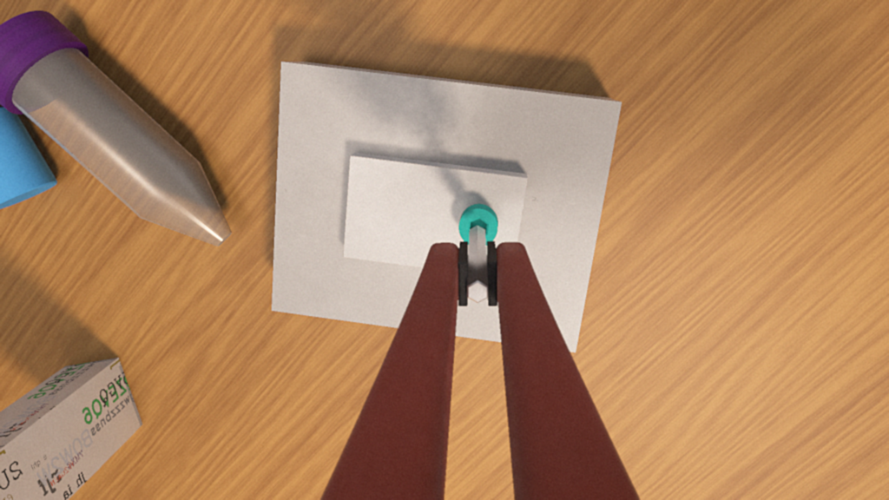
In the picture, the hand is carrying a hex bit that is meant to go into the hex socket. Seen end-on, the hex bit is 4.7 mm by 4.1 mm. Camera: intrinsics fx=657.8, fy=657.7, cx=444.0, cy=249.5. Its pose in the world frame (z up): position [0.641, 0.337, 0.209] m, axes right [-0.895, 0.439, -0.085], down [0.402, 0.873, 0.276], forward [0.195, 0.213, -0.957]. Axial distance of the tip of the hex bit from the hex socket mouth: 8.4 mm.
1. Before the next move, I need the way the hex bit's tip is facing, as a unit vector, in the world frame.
[0.03, -0.02, -1.00]

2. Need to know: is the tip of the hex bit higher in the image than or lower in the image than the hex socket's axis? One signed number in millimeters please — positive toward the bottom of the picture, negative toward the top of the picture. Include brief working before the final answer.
Tip at (477, 233), hex socket at (478, 228)
Gap along the axis ≈ 8.4 mm
Pushed straight in, it lands at (478, 226)
Its miss has a component of 2.1 px toward the top of the picture
Scale that way ≈ 3.53 px/mm
Offset = 2.1 / 3.53 = 0.6 mm
Answer: -0.6

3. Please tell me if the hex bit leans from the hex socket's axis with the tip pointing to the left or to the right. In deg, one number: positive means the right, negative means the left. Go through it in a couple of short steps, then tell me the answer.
Tip at (477, 233)
30 mm back along its center line: (477, 269)
If it were straight, that would be at (472, 268)
The difference has a component of 5.3 px to the right
At about 4.58 px/mm, that's 5.3 / 4.58 = 1.2 mm
Its tail end leans asin(1.2 / 30) = 2° that way, so its tip points to the left
Answer: -2

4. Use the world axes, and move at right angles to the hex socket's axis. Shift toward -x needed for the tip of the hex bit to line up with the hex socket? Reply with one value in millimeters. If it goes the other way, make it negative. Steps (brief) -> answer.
Move to the right ≈ -0.1 mm, along [-0.90, 0.44, 0.00]
Move toward the bottom of the picture ≈ 0.6 mm, along [0.44, 0.90, 0.00]
x: -0.1 × -0.9 + 0.6 × 0.44 = 0.4 mm
Answer: -0.4

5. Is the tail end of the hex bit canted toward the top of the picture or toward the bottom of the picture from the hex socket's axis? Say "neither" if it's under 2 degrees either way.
neither

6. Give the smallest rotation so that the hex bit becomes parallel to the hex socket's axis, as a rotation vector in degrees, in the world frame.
[1, 2, 0]

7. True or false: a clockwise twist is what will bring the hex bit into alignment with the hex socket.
True

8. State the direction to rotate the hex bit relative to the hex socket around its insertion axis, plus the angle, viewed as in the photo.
clockwise, 8°

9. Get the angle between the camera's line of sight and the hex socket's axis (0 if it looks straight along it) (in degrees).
14

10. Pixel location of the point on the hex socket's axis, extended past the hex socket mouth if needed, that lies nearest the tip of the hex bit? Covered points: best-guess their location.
(477, 235)
